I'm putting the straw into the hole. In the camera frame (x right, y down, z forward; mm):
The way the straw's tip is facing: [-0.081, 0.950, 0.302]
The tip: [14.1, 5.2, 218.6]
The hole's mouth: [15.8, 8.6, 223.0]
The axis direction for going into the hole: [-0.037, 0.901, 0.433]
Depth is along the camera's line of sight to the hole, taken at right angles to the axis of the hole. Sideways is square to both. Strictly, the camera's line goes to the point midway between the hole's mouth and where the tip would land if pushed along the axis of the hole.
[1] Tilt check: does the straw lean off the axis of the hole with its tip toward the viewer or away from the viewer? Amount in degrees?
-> 8 degrees toward

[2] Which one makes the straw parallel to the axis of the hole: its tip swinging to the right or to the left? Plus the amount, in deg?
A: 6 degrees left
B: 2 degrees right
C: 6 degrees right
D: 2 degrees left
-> B

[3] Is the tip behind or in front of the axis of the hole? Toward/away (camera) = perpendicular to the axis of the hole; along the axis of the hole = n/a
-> in front

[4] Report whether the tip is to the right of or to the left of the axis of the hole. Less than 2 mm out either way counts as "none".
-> none
